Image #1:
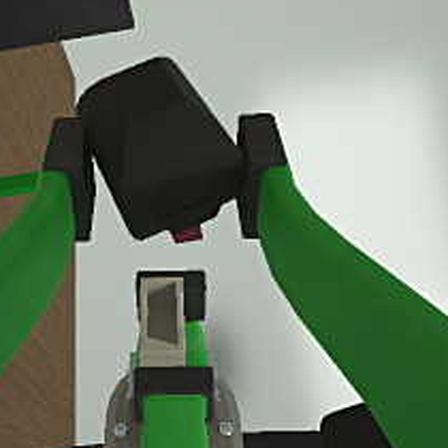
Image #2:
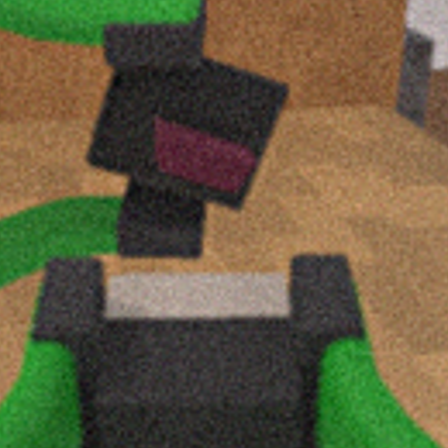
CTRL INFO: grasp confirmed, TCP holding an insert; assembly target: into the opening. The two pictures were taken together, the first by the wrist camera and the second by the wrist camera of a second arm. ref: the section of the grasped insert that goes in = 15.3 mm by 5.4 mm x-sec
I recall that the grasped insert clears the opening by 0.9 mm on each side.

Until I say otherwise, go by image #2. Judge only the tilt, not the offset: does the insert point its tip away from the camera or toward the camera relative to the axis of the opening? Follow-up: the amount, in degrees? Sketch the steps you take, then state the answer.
Tip at [204, 166]
30 mm back along its center line: [181, 111]
If it were straight, that would be at [202, 85]
The difference has a component of 23.7 px away from the camera
At about 5.32 px/mm, that's 23.7 / 5.32 = 4.5 mm
Its tail end leans asin(4.5 / 30) = 9° that way, so its tip points toward the camera
So: Toward, 9 deg

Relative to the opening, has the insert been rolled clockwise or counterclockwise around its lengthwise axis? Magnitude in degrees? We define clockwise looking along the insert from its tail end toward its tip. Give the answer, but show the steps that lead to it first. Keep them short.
Across its tip, its midline runs from [159, 152] to [248, 180]
Matched to the opening, that would run from [156, 169] to [252, 163]
So it's rolled about 21° counterclockwise
So: Counterclockwise, 21 deg

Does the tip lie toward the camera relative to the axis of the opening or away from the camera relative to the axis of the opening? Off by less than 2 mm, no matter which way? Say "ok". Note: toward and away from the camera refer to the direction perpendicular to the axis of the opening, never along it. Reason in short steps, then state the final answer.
Image #2: tip at [204, 166], opening at [197, 307]
Image #1: tip at [176, 219], opening at [161, 312]
Let g be the gap along the axis, d the offset away from image #2's camera, and s the offset to the right in image #2
s ≈ 1.3 mm
In image #2 it looks 20.9 mm out along the axis: 0.59 g - 0.81 d + 0.01 s = 20.9
In image #1 it looks 3.7 mm across the axis (right is positive): -1.0 d + 0.03 s = 3.7
Solving: g = 30.4 mm, d = -3.7 mm
So: Toward

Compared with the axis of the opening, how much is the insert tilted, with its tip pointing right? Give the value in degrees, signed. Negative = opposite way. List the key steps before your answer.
Tip at [204, 166]
30 mm back along its center line: [181, 111]
If it were straight, that would be at [202, 85]
The difference has a component of 21.9 px left
At about 5.72 px/mm, that's 21.9 / 5.72 = 3.8 mm
Its tail end leans asin(3.8 / 30) = 7° that way, so its tip points right
So: 7
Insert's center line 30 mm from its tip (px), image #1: [150, 118]
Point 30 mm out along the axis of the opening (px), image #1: [159, 225]
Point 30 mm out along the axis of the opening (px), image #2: [196, 190]
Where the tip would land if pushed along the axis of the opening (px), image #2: [207, 283]
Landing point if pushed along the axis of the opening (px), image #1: [176, 307]

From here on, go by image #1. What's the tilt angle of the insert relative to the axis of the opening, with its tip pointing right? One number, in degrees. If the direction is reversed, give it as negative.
9

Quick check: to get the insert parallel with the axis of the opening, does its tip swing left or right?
Left
